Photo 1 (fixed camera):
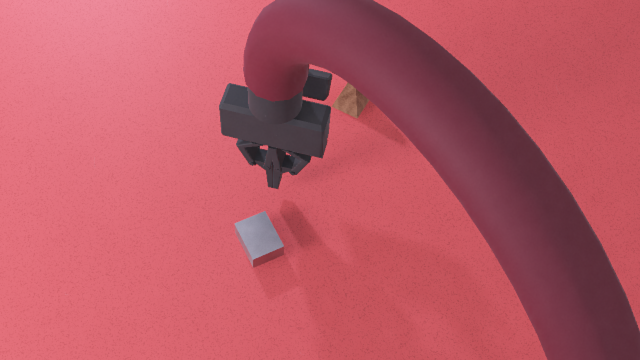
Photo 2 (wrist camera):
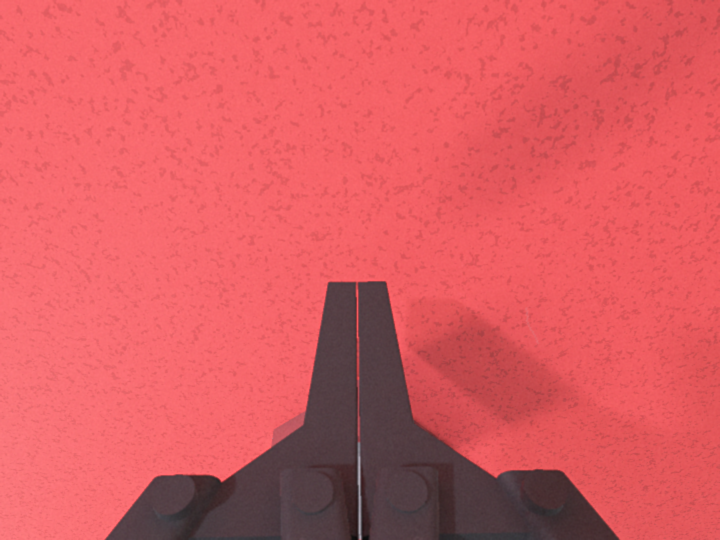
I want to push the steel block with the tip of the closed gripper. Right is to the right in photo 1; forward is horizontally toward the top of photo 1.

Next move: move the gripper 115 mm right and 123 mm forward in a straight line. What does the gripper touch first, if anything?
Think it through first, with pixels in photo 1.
Path of the gripper's tip: [274, 182] to [384, 87]
Height above the table: 14 mm to 14 mm
After 121 mm, a finger hits the wooden pyramid at [356, 106].
Answer: The wooden pyramid
